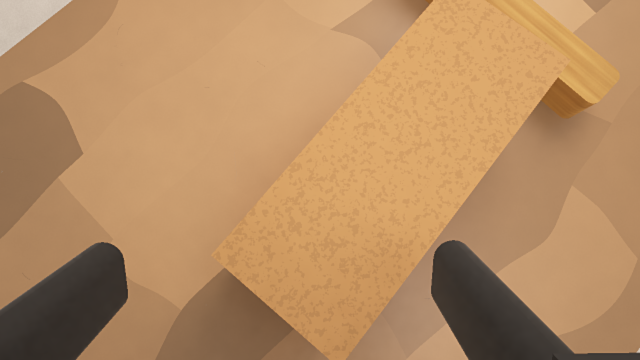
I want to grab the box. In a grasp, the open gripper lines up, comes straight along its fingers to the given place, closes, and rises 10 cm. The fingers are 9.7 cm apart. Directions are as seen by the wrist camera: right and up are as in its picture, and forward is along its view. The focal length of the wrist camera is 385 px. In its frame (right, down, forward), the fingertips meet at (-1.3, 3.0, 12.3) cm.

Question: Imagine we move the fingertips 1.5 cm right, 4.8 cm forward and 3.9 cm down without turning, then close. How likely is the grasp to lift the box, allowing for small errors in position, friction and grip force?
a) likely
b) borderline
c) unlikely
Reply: c
